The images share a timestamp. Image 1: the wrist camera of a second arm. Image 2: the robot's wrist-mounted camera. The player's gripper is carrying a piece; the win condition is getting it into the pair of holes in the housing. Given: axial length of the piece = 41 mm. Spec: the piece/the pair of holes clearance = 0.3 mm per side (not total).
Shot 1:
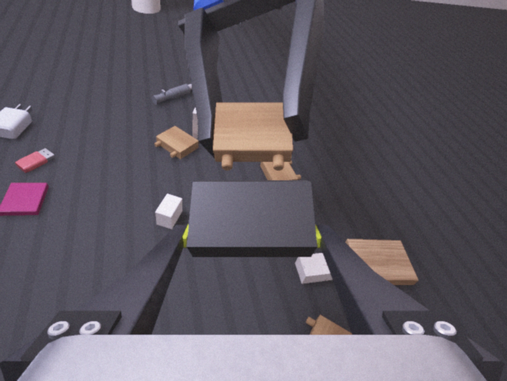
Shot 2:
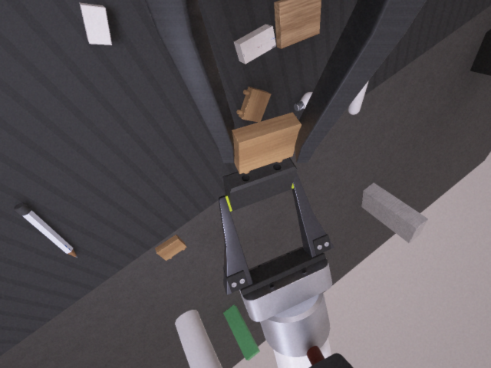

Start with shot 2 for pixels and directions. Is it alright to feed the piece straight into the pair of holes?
Yes. It's lined up and straight, so guide it straight in.

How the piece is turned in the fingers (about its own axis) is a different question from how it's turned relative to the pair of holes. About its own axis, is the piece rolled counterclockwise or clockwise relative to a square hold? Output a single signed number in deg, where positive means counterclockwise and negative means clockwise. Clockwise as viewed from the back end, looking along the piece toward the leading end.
+22

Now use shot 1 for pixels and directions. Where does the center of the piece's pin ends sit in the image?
x=252, y=168

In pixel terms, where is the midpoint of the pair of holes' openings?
x=252, y=184

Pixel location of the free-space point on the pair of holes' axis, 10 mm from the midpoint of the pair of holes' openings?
x=252, y=168

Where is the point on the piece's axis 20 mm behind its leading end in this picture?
x=252, y=137

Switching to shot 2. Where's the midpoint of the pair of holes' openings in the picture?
x=261, y=172

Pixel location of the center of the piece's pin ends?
x=262, y=165

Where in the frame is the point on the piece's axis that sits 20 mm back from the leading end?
x=264, y=148

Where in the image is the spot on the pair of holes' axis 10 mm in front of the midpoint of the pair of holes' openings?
x=262, y=165

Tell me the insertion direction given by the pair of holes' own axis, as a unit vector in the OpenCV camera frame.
[0.00, 0.52, 0.86]

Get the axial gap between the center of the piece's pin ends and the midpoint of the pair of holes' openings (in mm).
9.8

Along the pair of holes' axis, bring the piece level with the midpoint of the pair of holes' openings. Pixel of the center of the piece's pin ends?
x=261, y=172

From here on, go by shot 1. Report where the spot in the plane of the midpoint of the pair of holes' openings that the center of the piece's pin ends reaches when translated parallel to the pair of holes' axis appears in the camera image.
x=252, y=184
